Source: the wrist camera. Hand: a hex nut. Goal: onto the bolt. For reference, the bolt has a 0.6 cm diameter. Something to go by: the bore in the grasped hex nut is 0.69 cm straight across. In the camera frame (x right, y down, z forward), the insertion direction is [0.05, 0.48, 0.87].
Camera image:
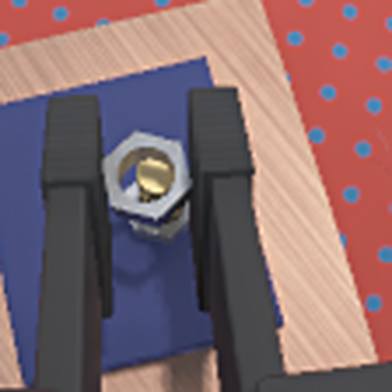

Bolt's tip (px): x=158, y=172
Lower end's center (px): x=148, y=186
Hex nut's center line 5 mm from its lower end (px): x=146, y=174
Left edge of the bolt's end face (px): x=136, y=174
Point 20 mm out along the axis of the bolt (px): x=154, y=116
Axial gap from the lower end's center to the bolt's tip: 4.3 mm
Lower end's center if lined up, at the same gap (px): x=157, y=161
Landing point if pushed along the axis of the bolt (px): x=150, y=196

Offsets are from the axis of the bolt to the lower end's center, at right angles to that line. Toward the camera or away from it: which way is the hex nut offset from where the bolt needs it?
Toward

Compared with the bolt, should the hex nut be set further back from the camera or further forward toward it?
Further back

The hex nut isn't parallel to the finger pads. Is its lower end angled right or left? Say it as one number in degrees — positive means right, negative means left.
3

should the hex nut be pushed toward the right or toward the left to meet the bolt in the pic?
toward the right

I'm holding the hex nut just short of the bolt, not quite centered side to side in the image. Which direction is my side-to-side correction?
Rightward.
